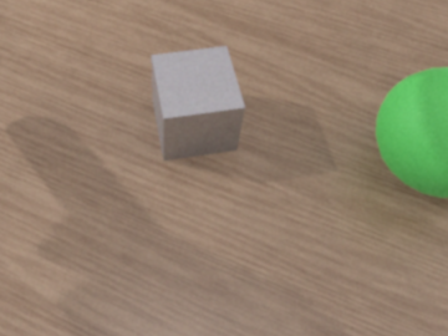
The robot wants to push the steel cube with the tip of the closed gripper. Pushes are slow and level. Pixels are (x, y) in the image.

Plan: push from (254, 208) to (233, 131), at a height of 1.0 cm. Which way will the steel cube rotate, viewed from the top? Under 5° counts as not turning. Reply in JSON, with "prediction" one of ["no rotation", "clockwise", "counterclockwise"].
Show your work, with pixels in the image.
In the image, it goes mostly up.
The center of mass is at (194, 103). Projected to the push's height, it's at (194, 114).
The push's line passes right of the center of mass.
Pushing up, right of the center of mass, turns it counterclockwise.
Answer: {"prediction": "counterclockwise"}
